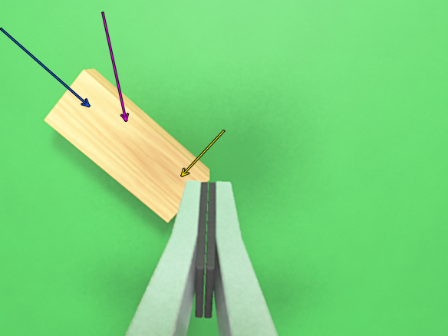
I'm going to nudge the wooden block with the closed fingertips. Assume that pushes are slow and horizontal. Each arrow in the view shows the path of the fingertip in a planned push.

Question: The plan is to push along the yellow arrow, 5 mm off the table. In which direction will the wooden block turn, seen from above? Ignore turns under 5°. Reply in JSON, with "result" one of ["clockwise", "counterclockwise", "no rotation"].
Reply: {"result": "clockwise"}
